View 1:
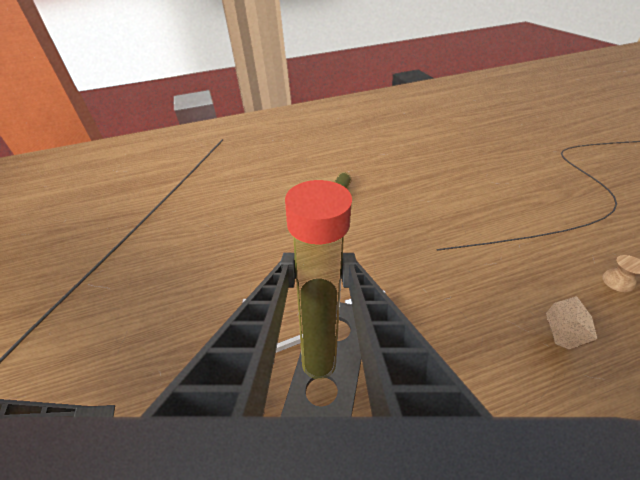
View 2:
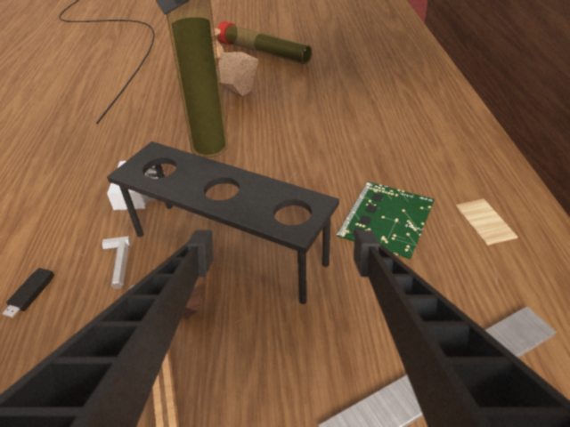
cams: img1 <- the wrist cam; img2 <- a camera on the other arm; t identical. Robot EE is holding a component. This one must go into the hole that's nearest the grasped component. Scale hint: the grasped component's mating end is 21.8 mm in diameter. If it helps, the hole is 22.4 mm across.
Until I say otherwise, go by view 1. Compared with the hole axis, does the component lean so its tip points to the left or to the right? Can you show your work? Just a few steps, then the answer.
Tip at (319, 363)
50 mm back along its center line: (318, 317)
If it were straight, that would be at (313, 317)
The difference has a component of 5.2 px to the right
At about 1.85 px/mm, that's 5.2 / 1.85 = 2.8 mm
Its top leans asin(2.8 / 50) = 3° that way, so its tip points to the left
Final answer: Left
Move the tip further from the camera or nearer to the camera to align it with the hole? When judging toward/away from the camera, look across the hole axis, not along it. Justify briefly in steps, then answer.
View 1: tip at (319, 363), hole at (321, 389)
View 2: tip at (209, 148), hole at (221, 188)
Let g be the gap along the axis, d the offset away from view 1's camera, and s the offset to the right in view 1
s ≈ 0.4 mm
In view 1 it looks 15.4 mm out along the axis: 0.42 g + 0.91 d = 15.4
In view 2 it looks 24.2 mm out along the axis: 0.78 g + 0.21 d + 0.59 s = 24.2
Solving: g = 29.9 mm, d = 3.1 mm
Final answer: Nearer
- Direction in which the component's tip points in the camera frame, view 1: [0.00, 0.74, 0.67]
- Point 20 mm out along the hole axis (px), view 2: (217, 162)
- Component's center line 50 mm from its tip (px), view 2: (197, 65)
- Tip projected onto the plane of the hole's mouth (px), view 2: (217, 187)
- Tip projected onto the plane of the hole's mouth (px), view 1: (321, 385)
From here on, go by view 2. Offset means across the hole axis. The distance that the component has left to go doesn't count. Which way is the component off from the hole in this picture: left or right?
left
